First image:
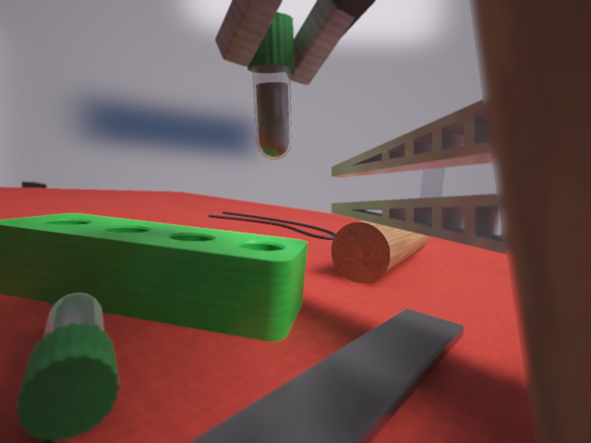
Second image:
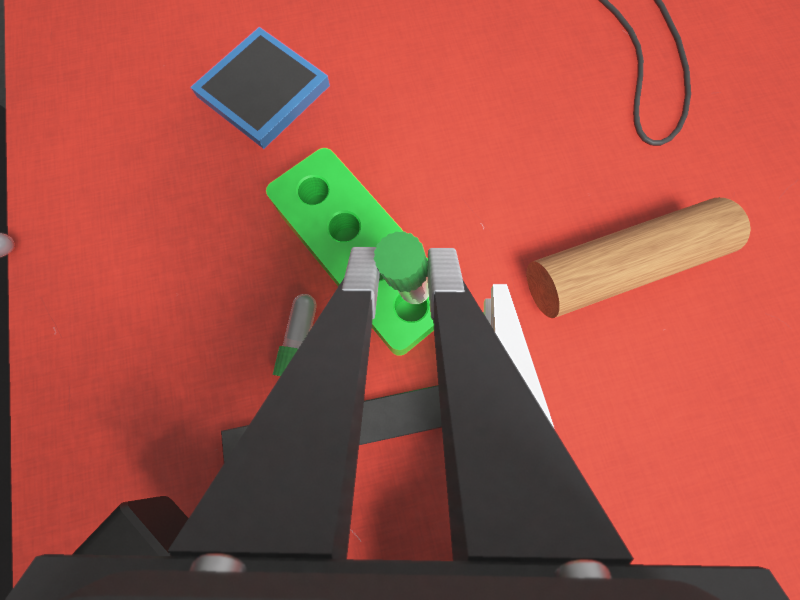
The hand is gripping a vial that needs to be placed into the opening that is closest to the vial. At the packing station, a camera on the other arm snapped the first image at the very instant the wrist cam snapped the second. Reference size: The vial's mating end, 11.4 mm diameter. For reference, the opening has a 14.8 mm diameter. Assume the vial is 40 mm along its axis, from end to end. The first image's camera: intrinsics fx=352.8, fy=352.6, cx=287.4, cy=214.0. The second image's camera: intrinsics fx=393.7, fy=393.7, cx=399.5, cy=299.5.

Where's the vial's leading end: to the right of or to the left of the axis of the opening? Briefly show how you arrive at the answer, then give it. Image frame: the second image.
Tip at (416, 292), opening at (411, 305)
Gap along the axis ≈ 28.0 mm
Pushed straight in, it lands at (414, 309)
Its miss has a component of 3.4 px to the right
Scale that way ≈ 2.25 px/mm
Offset = 3.4 / 2.25 = 1.5 mm
So: right
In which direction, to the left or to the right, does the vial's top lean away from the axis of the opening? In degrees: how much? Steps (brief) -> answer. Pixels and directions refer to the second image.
Tip at (416, 292)
30 mm back along its center line: (404, 267)
If it were straight, that would be at (420, 265)
The difference has a component of 15.9 px to the left
At about 3.31 px/mm, that's 15.9 / 3.31 = 4.8 mm
Its top leans asin(4.8 / 30) = 9° that way, so its tip points to the right
So: left, 9 degrees
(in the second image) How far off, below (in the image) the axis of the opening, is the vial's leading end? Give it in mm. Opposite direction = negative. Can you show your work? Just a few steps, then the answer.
Tip at (416, 292), opening at (411, 305)
Gap along the axis ≈ 28.0 mm
Pushed straight in, it lands at (414, 309)
Its miss has a component of 3.9 px toward the bottom of the picture
Scale that way ≈ 2.19 px/mm
Offset = 3.9 / 2.19 = 1.8 mm
So: 1.8
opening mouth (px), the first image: (261, 245)
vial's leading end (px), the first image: (275, 159)
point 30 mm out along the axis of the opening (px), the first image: (268, 152)
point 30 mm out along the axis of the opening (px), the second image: (412, 286)
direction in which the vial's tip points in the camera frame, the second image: [0.16, 0.24, 0.96]
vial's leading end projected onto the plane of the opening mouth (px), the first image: (268, 246)
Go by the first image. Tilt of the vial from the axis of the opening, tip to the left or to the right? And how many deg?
right, 7 degrees
